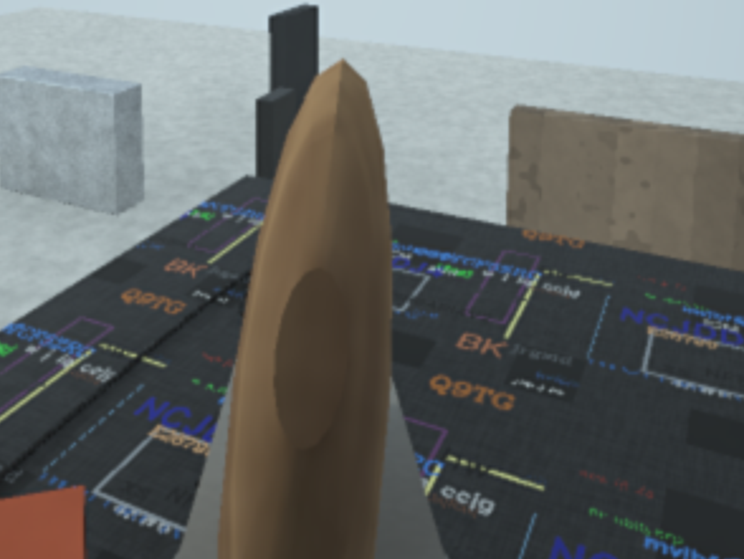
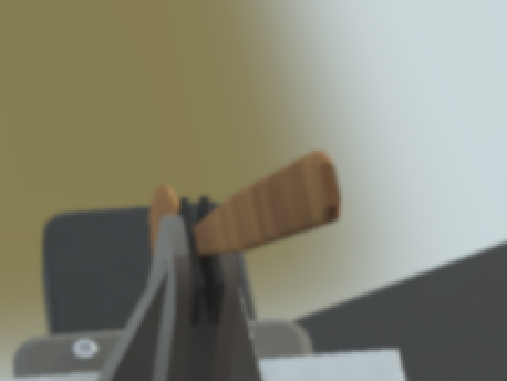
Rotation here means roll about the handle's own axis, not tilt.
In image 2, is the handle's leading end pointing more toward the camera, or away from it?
toward
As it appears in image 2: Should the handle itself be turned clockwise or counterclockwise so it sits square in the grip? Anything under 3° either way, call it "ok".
clockwise
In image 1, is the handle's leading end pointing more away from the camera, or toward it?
away
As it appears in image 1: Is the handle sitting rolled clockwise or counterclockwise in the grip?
clockwise
